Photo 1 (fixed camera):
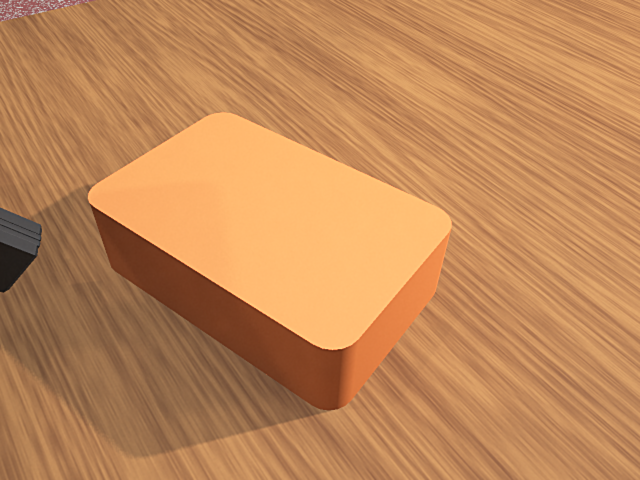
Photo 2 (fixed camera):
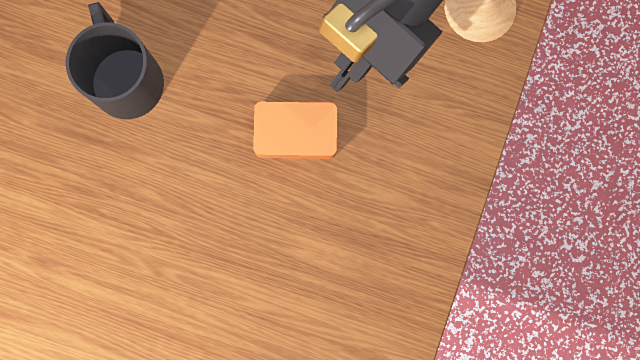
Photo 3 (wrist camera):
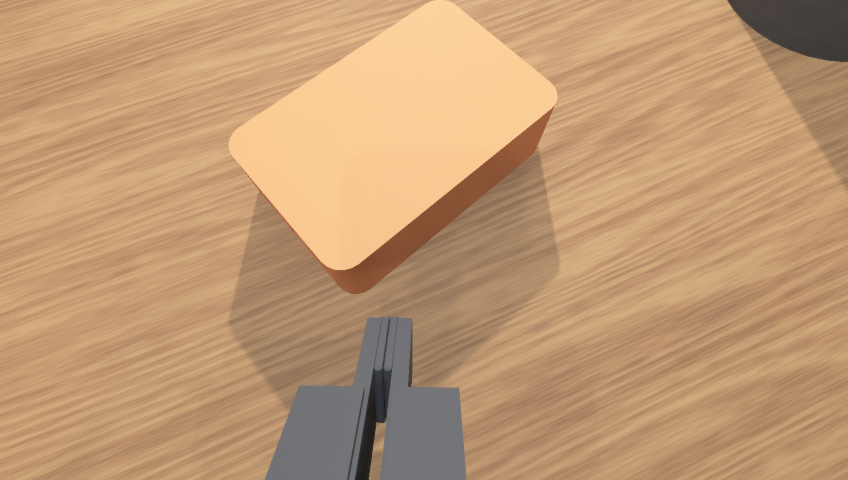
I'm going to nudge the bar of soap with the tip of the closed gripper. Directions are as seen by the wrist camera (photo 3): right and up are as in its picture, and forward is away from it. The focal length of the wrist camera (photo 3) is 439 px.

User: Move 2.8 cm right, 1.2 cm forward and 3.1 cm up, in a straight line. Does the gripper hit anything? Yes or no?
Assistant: No

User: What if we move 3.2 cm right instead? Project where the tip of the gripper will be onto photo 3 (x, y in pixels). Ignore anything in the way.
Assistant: (506, 341)
